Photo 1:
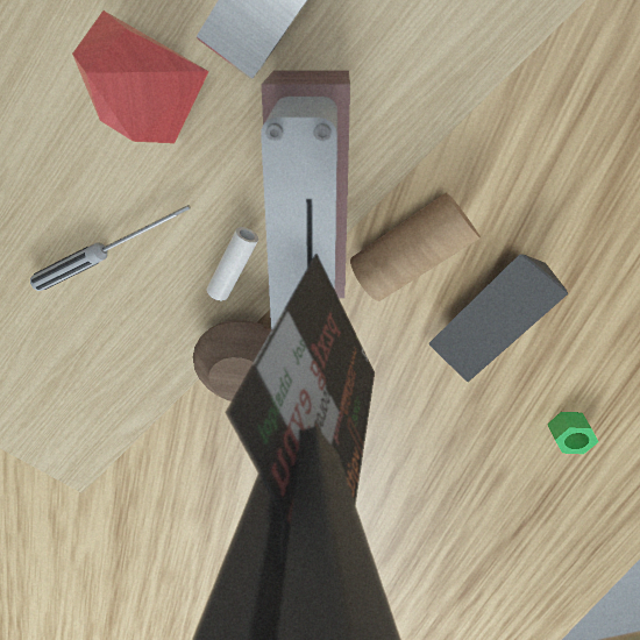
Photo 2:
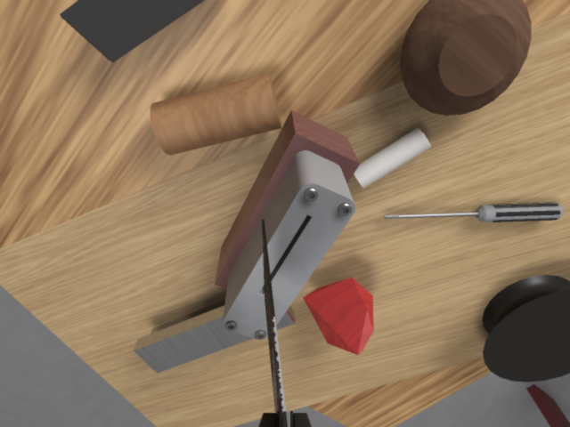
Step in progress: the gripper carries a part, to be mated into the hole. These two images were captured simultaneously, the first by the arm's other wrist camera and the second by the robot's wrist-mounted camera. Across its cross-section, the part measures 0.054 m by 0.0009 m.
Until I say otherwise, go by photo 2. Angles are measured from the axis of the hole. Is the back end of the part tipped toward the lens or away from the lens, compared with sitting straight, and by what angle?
Away from the lens, 12°
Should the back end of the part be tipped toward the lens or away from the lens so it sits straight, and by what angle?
Toward the lens, 12°
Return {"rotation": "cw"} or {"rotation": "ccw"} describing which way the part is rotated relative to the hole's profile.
{"rotation": "ccw"}
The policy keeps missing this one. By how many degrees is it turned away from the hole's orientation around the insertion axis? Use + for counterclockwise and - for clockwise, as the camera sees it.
27°
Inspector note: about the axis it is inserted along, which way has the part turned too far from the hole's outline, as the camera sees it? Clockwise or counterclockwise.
counterclockwise
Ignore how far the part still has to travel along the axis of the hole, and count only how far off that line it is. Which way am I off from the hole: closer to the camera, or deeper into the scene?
Closer to the camera.
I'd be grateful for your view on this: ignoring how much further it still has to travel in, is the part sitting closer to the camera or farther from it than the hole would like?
closer
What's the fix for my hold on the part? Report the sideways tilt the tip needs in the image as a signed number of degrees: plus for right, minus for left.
5°
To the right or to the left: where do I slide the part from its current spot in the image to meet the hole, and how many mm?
To the right, 9.0 mm
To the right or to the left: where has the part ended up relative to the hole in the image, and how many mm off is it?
To the left, 9.0 mm
